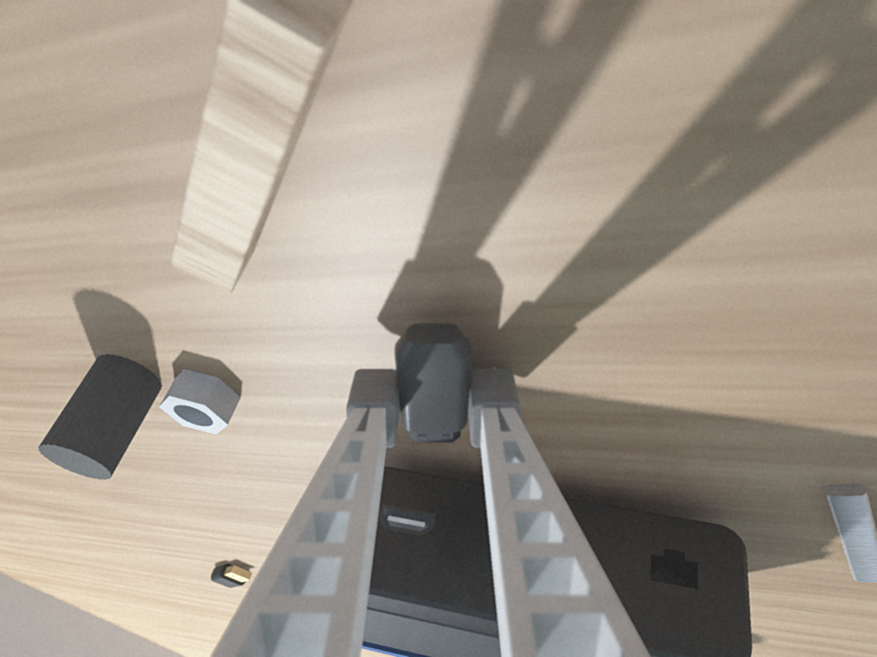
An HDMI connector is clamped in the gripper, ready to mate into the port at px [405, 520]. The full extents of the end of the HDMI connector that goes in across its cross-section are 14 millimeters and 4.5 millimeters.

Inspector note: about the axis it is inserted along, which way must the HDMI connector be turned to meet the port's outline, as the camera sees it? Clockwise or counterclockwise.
clockwise
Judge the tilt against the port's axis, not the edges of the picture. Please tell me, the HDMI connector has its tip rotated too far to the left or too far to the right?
Too far to the left.
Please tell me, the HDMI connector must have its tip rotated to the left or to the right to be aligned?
To the right.
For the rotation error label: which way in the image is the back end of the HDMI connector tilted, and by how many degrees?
Right, 4°
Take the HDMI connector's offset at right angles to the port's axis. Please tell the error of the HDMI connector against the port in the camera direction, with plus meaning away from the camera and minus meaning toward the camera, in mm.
+8.0 mm
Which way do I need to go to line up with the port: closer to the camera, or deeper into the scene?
Closer to the camera.
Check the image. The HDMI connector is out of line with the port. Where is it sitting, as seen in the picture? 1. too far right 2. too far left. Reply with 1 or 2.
1
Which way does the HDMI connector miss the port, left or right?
right
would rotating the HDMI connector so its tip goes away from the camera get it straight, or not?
no
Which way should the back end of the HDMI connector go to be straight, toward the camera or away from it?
Away from the camera, by 2°.
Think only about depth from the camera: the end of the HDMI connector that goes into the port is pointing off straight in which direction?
Away from the camera
